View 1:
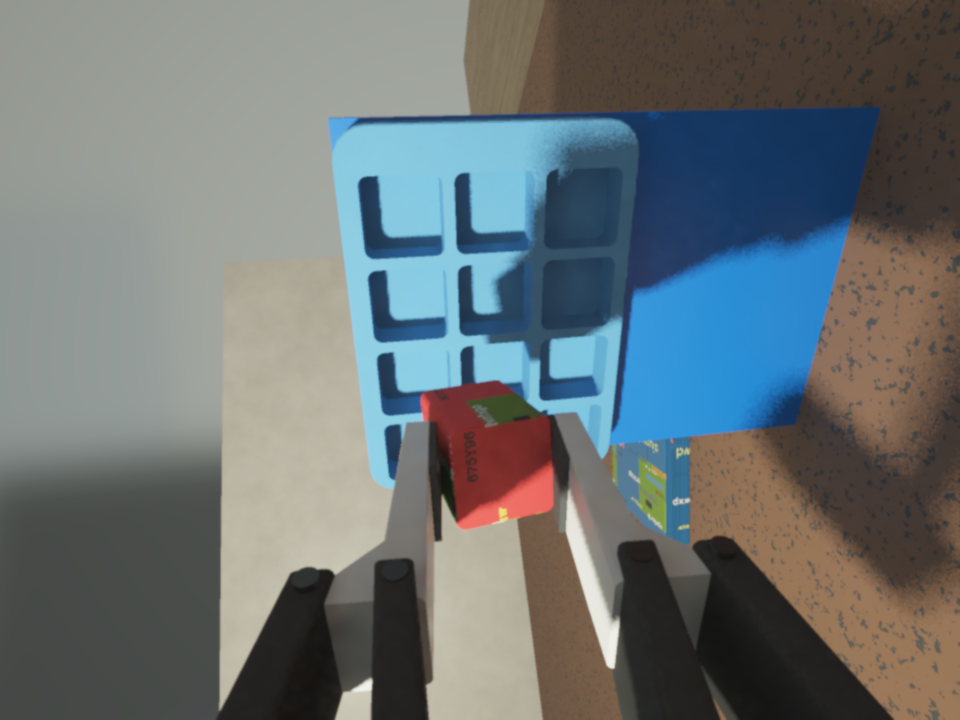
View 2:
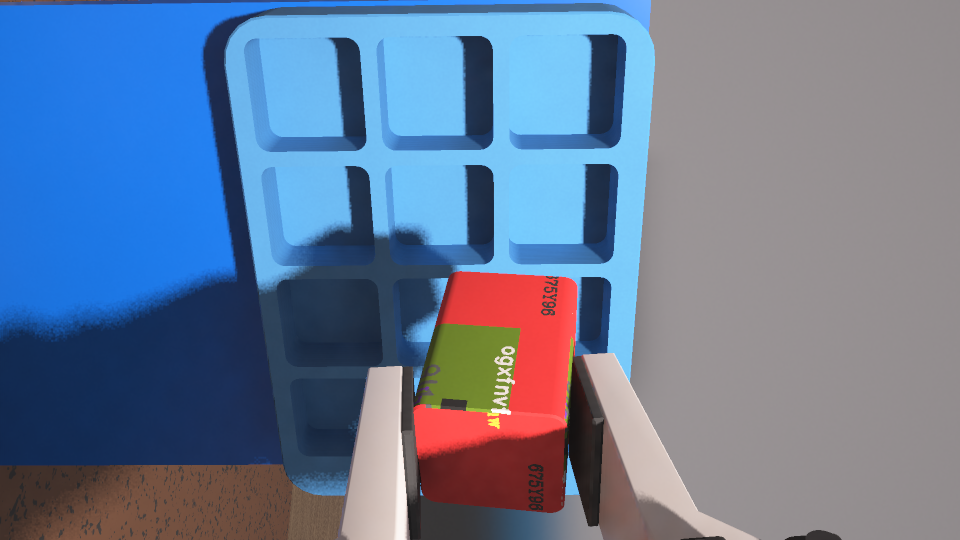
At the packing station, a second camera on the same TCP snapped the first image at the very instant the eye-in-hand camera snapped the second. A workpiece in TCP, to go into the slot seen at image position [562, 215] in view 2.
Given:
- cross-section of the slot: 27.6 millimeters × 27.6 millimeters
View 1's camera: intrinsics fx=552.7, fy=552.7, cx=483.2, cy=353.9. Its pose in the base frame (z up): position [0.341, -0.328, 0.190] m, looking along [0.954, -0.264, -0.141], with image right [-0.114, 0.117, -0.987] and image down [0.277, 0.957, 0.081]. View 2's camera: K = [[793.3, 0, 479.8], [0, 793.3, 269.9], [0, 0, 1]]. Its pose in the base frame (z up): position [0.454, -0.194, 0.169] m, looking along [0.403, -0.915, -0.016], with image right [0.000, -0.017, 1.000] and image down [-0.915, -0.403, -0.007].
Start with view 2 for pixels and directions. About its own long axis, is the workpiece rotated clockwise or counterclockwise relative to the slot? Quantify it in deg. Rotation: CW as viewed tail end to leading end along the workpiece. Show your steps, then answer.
Across its leading end, its midline runs from (451, 318) to (576, 326)
Matched to the slot, that would run from (451, 317) to (576, 326)
So it's rolled about 1° counterclockwise
Answer: 1° counterclockwise
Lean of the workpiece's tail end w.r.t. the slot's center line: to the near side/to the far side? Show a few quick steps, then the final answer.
Leading end at (513, 322)
30 mm back along its center line: (495, 430)
If it were straight, that would be at (517, 403)
The difference has a component of 27.4 px to the far side
At about 4.61 px/mm, that's 27.4 / 4.61 = 5.9 mm
Its tail end leans asin(5.9 / 30) = 11° that way, so its leading end points to the near side
Answer: Far side
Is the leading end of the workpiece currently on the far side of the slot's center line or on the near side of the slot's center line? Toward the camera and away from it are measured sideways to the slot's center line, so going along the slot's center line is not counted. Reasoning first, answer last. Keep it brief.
View 2: leading end at (513, 322), slot at (562, 215)
View 1: leading end at (465, 425), slot at (415, 382)
Let g be the gap along the axis, d the offset away from view 2's camera, and s the offset to the right in view 2
s ≈ -14.8 mm
In view 2 it looks 19.6 mm out along the axis: 0.37 g + 0.92 d + 0.09 s = 19.6
In view 1 it looks 15.0 mm out along the axis: 0.47 g - 0.88 d + 0.1 s = 15.0
Solving: g = 44.3 mm, d = 4.9 mm
Answer: Far side
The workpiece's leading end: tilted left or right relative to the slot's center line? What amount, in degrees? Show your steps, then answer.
Leading end at (513, 322)
30 mm back along its center line: (495, 430)
If it were straight, that would be at (517, 403)
The difference has a component of 27.3 px left
At about 5.53 px/mm, that's 27.3 / 5.53 = 4.9 mm
Its tail end leans asin(4.9 / 30) = 9° that way, so its leading end points right
Answer: 9° right
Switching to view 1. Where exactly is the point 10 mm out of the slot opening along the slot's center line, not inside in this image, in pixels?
(416, 395)
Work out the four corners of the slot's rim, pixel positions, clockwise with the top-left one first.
(375, 353), (449, 347), (452, 410), (382, 416)
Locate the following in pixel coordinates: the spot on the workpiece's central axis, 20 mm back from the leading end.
(484, 448)
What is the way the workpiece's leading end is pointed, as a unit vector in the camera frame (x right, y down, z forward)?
[-0.29, -0.20, 0.94]
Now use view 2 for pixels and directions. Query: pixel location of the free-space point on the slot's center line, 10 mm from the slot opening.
(565, 230)
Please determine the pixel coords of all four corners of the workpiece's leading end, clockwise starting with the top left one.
(447, 269), (578, 276), (574, 371), (455, 362)
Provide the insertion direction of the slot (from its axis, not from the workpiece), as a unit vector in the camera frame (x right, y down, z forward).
[0.01, -0.42, 0.91]
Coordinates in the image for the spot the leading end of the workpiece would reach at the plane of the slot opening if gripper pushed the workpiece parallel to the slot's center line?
(508, 241)
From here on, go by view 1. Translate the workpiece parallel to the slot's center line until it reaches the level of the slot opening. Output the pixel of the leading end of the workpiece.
(450, 363)
